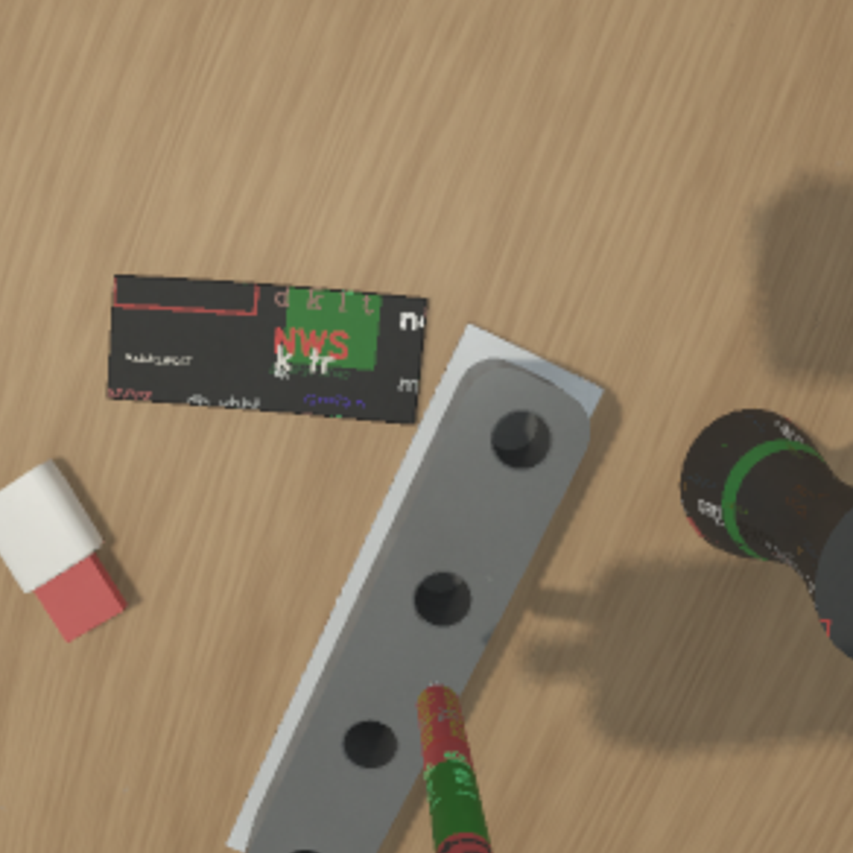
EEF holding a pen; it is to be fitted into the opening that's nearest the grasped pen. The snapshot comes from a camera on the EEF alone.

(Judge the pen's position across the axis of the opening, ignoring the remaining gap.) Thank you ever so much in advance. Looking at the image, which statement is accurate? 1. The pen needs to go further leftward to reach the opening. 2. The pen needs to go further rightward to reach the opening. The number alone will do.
2
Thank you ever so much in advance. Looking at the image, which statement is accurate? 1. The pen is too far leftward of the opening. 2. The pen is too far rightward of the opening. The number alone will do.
1
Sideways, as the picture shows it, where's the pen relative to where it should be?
Too far left
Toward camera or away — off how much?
6.7 mm away from the camera.
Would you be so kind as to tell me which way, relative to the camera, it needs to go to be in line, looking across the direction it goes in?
Toward the camera
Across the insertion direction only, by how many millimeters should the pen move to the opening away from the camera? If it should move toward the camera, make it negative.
-6.7 mm
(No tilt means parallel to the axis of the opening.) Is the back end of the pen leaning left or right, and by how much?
Right, 3°
